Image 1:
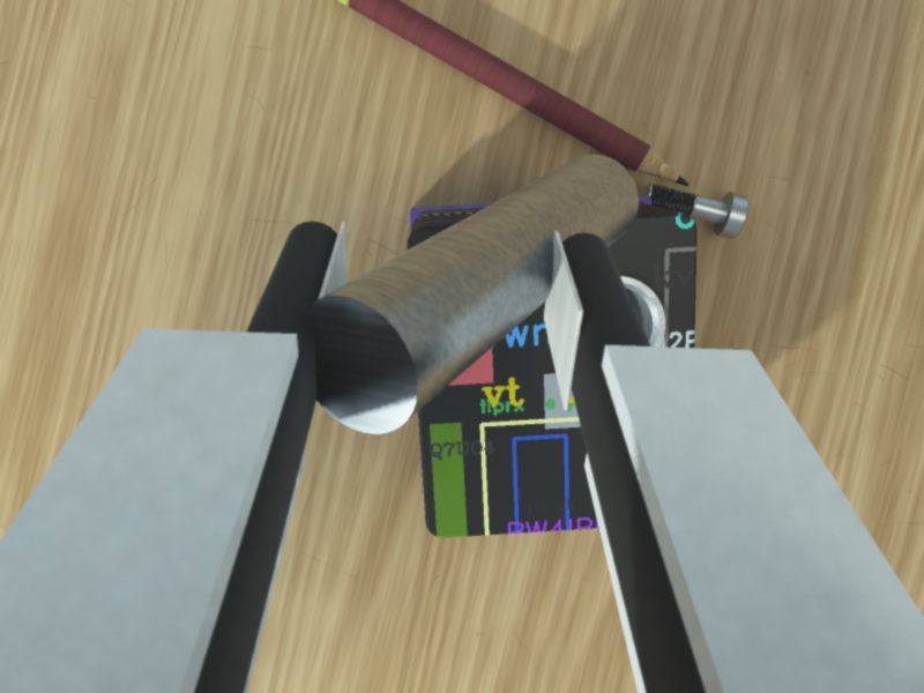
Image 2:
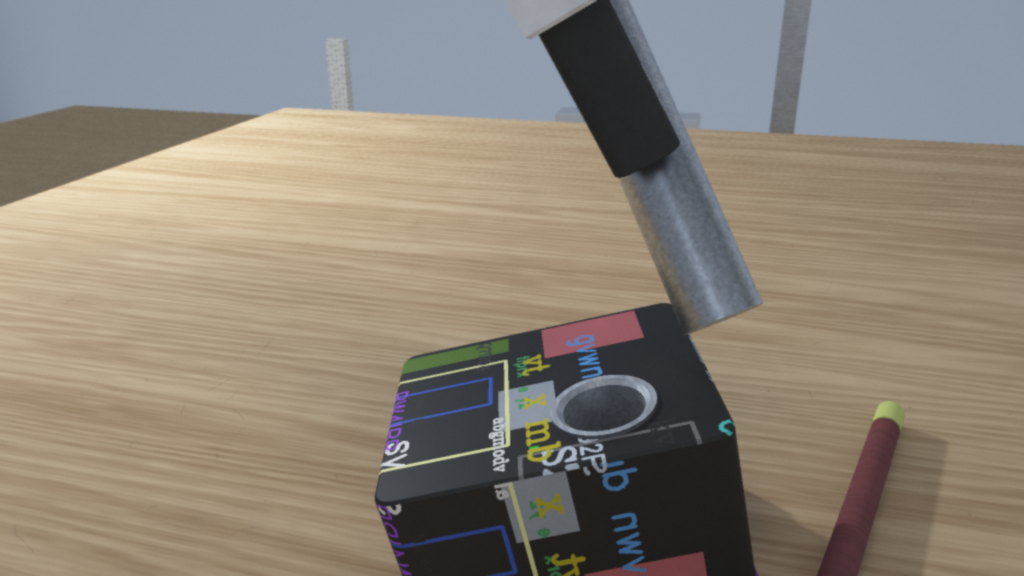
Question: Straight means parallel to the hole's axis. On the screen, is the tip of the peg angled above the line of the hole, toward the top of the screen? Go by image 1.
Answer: Yes
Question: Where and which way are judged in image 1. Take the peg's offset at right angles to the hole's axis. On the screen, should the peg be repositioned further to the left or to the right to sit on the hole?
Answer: It should be repositioned further to the right.
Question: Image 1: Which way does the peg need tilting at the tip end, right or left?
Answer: Left
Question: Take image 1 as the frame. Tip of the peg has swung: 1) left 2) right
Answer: 2
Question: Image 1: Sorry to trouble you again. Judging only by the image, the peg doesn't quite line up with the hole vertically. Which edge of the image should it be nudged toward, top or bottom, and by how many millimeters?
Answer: Bottom, 35 mm
